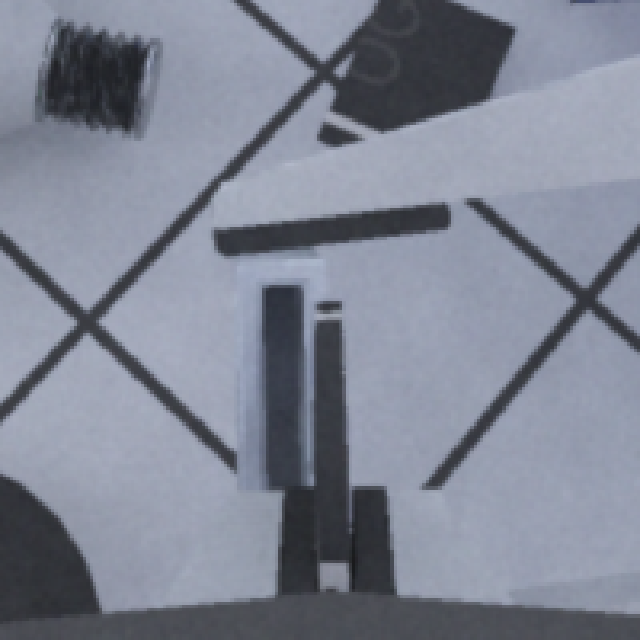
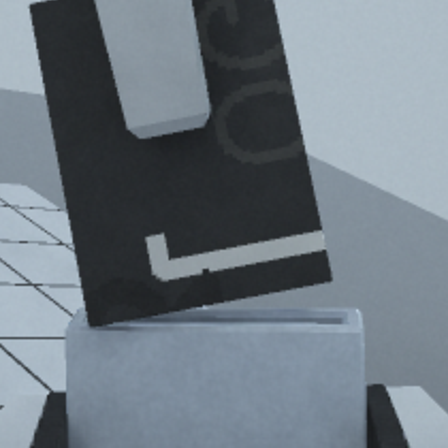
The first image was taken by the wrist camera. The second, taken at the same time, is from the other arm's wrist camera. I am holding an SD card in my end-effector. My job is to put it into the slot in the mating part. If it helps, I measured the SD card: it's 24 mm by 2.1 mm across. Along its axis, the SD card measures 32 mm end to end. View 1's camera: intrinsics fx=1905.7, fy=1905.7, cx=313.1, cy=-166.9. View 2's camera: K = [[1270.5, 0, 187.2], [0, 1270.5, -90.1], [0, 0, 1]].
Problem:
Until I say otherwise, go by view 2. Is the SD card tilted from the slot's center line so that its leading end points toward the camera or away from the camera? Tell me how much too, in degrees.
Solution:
toward, 5°
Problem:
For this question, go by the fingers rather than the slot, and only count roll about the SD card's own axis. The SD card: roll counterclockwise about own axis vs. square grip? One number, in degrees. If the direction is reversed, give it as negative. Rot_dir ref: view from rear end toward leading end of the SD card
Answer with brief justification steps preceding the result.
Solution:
Across its leading end, its midline runs from (90, 326) to (332, 279)
Square in the fingers, that would run from (91, 325) to (332, 280)
So it's rolled about 2° counterclockwise
So: 2
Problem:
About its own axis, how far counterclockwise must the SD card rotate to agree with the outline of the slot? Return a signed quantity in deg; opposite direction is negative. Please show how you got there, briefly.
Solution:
Across its leading end, its midline runs from (90, 326) to (332, 279)
Matched to the slot, that would run from (91, 325) to (332, 280)
So it's rolled about 1° counterclockwise
So: -1
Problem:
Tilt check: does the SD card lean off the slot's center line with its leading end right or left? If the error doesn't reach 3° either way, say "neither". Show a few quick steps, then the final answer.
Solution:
Leading end at (211, 303)
10 mm back along its center line: (190, 200)
If it were straight, that would be at (208, 199)
The difference has a component of 18.2 px left
At about 10.25 px/mm, that's 18.2 / 10.25 = 1.8 mm
Its rear end leans asin(1.8 / 10) = 10° that way, so its leading end points right
So: right
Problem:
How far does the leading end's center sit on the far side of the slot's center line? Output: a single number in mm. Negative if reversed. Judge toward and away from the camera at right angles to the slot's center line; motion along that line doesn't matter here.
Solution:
-3.6
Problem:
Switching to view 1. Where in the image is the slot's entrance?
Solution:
(287, 449)
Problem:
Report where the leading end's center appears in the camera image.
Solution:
(334, 452)
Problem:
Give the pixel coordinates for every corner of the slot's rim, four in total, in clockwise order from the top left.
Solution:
(261, 286), (303, 284), (312, 615), (270, 617)
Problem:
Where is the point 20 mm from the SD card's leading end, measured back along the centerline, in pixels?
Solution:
(336, 560)
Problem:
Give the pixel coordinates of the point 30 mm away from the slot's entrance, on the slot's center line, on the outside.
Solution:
(309, 529)
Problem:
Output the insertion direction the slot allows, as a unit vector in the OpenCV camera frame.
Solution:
[-0.06, 0.15, 0.99]
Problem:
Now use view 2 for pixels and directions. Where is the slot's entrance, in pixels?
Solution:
(215, 316)
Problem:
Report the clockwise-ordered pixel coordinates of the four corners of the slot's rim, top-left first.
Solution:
(93, 311), (342, 312), (342, 322), (87, 321)
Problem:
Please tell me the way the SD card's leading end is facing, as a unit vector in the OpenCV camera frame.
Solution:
[0.20, 0.97, -0.12]
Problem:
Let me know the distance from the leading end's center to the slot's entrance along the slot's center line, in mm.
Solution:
2.3 mm
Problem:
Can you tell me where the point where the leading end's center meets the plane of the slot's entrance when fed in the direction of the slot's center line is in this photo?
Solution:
(211, 327)
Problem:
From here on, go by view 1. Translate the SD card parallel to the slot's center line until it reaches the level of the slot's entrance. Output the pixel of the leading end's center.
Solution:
(332, 447)
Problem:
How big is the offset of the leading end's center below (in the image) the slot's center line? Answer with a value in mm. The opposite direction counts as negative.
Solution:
0.0
